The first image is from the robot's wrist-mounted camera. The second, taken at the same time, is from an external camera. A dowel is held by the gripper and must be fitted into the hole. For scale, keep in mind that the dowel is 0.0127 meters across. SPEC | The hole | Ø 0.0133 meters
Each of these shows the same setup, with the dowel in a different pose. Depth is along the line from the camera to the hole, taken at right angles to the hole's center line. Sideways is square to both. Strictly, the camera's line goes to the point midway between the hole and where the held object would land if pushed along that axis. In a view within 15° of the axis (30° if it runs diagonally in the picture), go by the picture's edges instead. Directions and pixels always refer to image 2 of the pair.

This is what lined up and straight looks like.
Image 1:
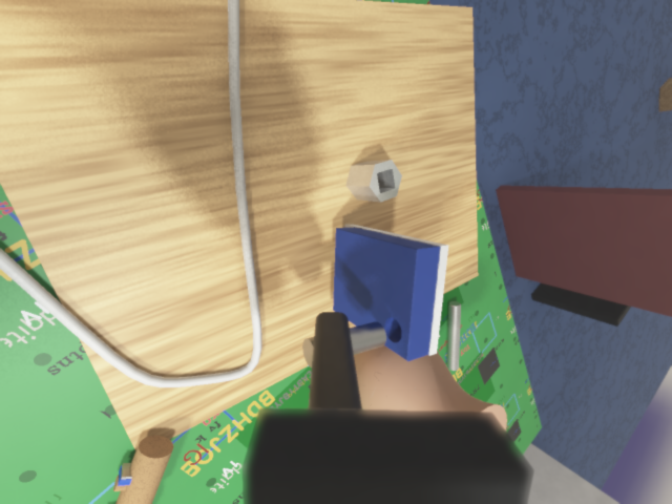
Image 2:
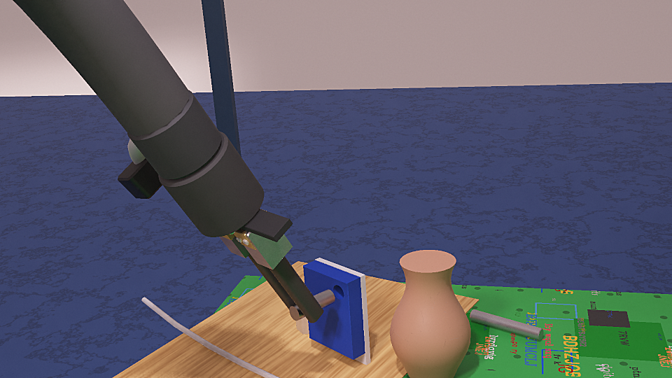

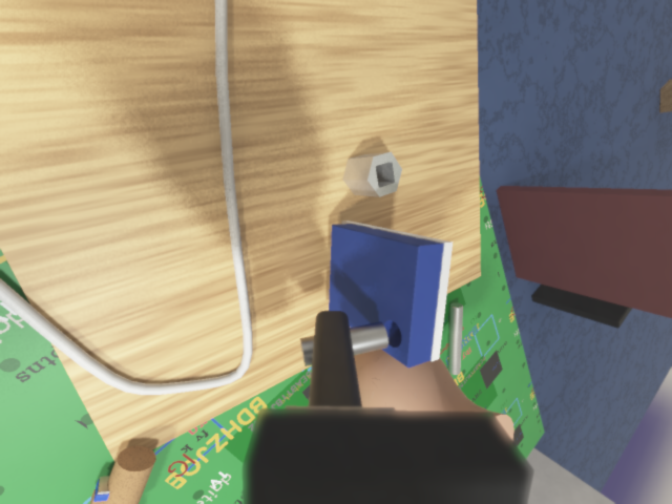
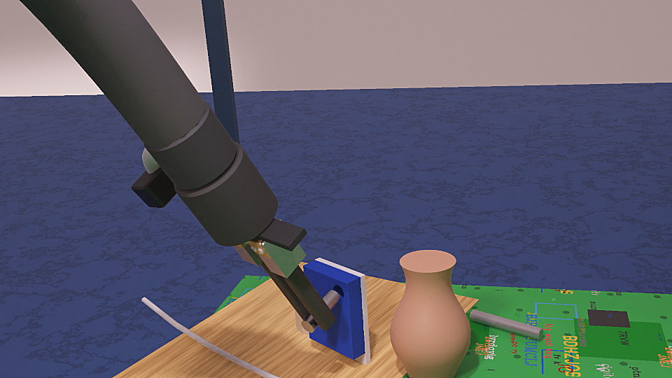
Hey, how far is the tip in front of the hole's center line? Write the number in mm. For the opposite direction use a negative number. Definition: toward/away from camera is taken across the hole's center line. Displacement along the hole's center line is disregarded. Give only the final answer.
-0.7

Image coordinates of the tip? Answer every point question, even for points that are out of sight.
[334, 295]

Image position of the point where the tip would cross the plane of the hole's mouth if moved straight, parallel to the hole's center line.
[338, 293]

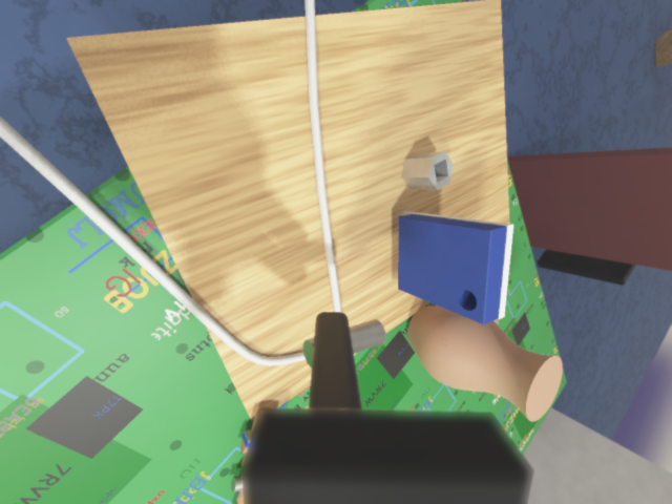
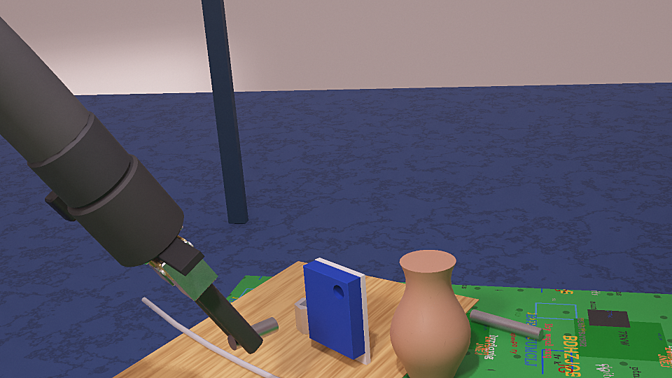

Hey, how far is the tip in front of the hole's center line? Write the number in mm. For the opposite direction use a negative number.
-2.0

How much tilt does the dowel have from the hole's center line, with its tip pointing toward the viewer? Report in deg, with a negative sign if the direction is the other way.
3

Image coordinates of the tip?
[274, 324]

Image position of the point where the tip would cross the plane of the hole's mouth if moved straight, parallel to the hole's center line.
[337, 294]

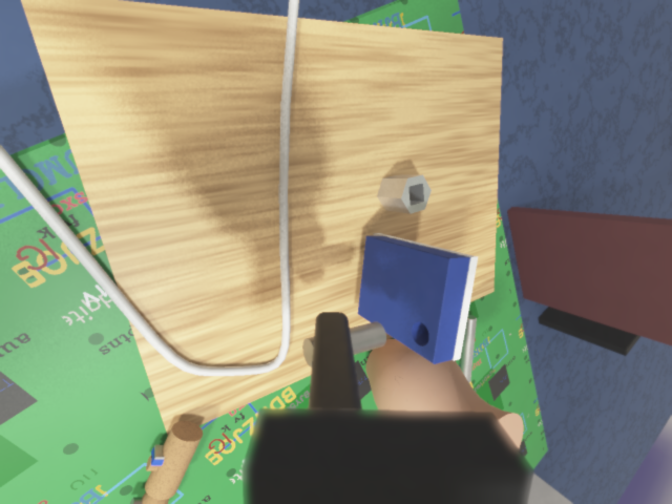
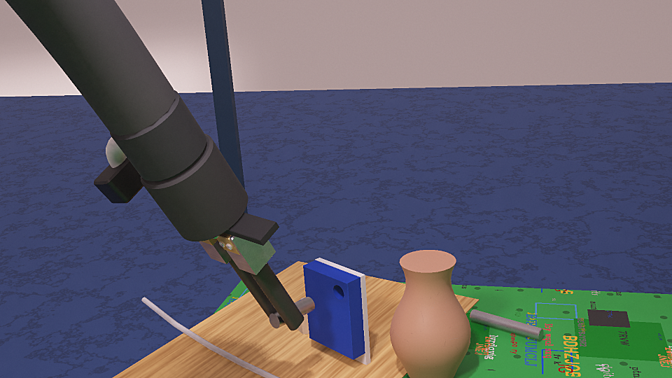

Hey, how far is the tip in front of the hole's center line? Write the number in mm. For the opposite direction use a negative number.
-3.7

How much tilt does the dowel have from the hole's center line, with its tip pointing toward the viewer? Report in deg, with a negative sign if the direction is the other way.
-4

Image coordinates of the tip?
[309, 303]

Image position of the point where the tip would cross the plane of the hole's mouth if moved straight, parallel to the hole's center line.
[335, 291]

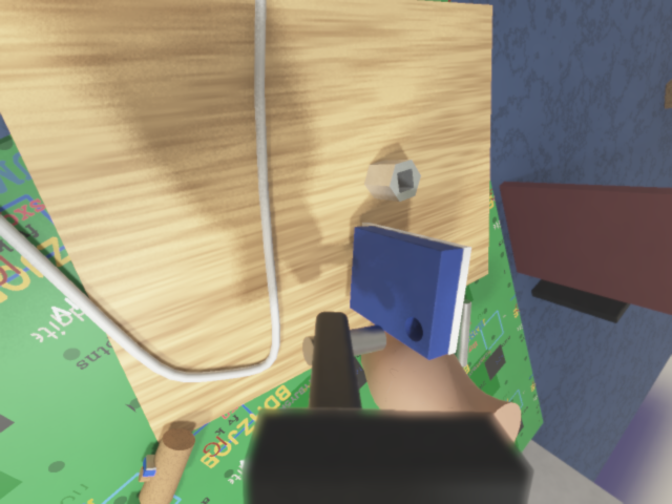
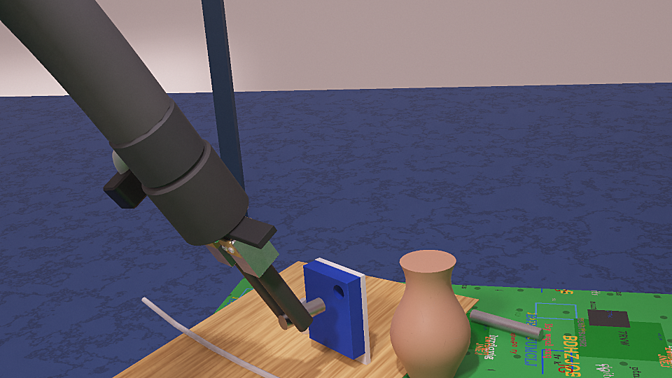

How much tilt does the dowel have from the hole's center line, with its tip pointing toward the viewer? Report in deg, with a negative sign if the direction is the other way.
3

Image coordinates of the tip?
[320, 304]

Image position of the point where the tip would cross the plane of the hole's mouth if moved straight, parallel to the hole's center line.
[339, 295]

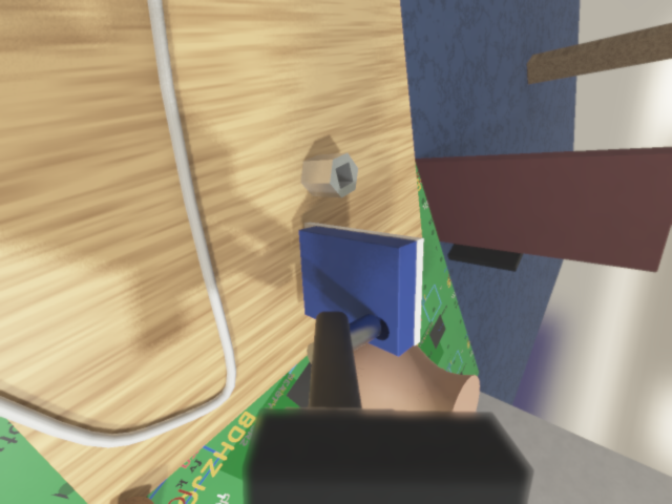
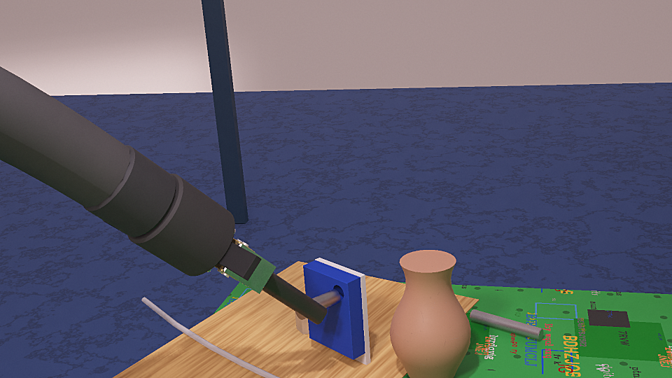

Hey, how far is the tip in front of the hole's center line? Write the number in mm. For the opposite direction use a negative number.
-3.0

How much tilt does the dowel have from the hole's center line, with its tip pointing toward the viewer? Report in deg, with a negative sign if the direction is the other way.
2

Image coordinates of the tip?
[335, 296]

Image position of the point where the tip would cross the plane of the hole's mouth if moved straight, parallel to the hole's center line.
[337, 295]
